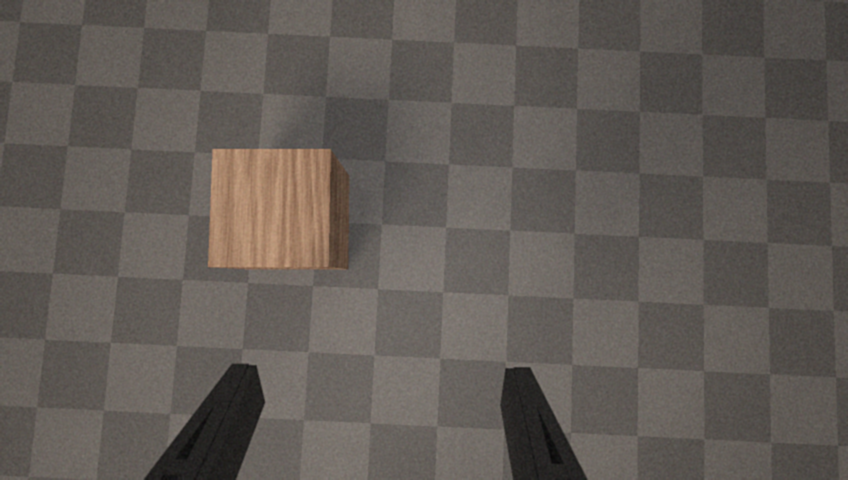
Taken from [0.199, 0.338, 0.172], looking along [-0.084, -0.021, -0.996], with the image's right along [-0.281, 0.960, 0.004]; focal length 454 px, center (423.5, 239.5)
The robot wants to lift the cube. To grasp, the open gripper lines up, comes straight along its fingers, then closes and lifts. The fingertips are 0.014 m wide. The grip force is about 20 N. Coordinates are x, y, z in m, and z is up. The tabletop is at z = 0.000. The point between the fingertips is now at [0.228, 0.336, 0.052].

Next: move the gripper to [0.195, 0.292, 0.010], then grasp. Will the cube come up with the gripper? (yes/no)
yes
